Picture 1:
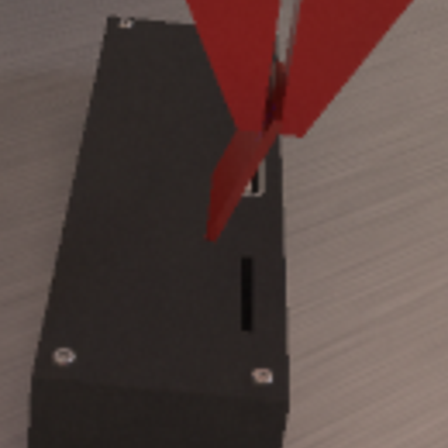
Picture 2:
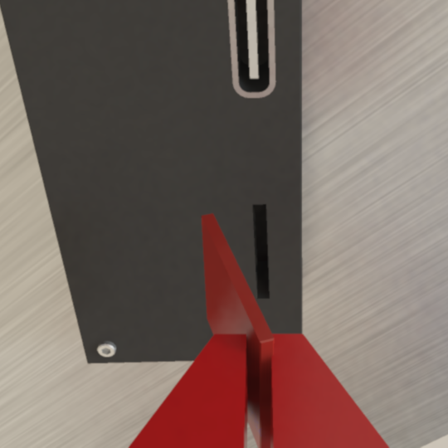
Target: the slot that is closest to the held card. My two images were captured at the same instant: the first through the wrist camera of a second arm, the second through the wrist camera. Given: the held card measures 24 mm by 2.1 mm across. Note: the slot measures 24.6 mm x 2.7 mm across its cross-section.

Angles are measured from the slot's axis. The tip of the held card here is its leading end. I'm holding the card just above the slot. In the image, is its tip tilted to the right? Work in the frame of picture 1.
No
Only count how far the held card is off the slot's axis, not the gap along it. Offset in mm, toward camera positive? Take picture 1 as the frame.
-8 mm
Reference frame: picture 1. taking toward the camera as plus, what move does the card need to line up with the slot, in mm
+8 mm
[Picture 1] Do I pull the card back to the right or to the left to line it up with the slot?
right
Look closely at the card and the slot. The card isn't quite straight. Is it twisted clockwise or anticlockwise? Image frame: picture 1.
clockwise
